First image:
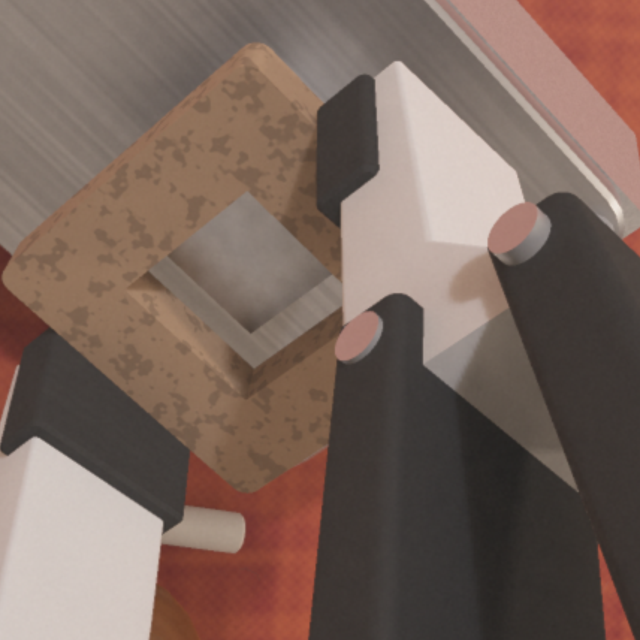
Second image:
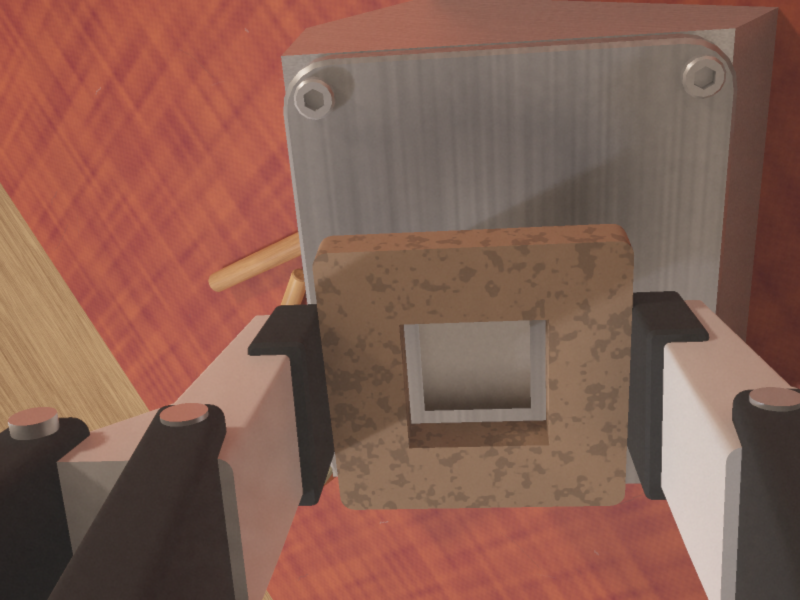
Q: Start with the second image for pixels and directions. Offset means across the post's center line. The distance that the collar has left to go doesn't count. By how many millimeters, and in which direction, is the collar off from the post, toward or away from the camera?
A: 1.1 mm toward the camera
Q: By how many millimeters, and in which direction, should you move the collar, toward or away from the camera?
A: 1.1 mm away from the camera
